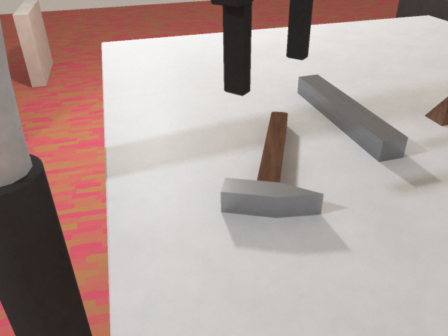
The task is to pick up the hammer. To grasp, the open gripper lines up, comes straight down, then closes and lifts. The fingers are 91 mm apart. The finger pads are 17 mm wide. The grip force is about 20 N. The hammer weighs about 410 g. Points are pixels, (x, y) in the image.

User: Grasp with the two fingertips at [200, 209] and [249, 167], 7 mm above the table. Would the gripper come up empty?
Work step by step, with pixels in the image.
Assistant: Way in: clear.
The fingers overlap it by 18 mm from their tips.
They only catch its edge, so the first finger pushes it aside.
Answer: Yes.
